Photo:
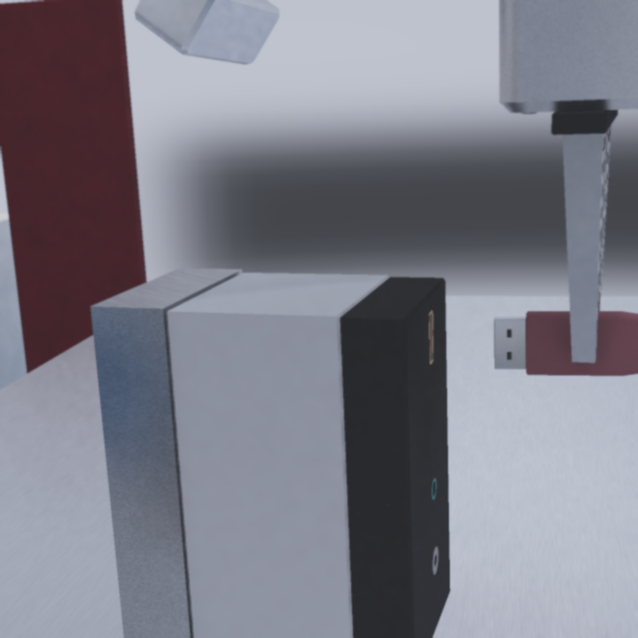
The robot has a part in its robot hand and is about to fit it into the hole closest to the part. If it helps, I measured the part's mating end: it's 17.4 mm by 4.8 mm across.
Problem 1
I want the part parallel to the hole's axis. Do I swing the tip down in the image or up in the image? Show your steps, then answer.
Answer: Tip at (494, 343)
30 mm back along its center line: (585, 343)
If it were straight, that would be at (585, 346)
The difference has a component of 3.0 px up in the image
At about 3.02 px/mm, that's 3.0 / 3.02 = 1.0 mm
Its back end leans asin(1.0 / 30) = 2° that way, so its tip points down in the image
Final answer: up

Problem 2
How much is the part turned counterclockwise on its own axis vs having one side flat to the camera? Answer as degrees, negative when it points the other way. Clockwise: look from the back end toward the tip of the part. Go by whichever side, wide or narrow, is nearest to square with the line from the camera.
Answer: 12

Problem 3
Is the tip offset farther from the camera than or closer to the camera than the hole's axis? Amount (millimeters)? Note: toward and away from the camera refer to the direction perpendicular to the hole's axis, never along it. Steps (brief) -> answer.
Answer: Tip at (494, 343), hole at (431, 337)
Gap along the axis ≈ 24.3 mm
Pushed straight in, it lands at (423, 340)
Its miss has a component of 7.2 px closer to the camera
Scale that way ≈ 0.58 px/mm
Offset = 7.2 / 0.58 = 12.4 mm
Final answer: closer, 12.4 mm

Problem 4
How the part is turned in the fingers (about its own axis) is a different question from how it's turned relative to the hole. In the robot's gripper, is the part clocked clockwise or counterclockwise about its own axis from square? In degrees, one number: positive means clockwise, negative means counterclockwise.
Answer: 3

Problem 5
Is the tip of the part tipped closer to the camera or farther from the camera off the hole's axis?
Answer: closer

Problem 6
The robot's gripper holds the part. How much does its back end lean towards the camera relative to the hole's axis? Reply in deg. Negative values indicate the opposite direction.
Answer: -7
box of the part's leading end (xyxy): [494, 316, 494, 369]
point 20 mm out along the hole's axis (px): (487, 339)
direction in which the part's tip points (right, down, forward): [-0.98, 0.00, 0.19]
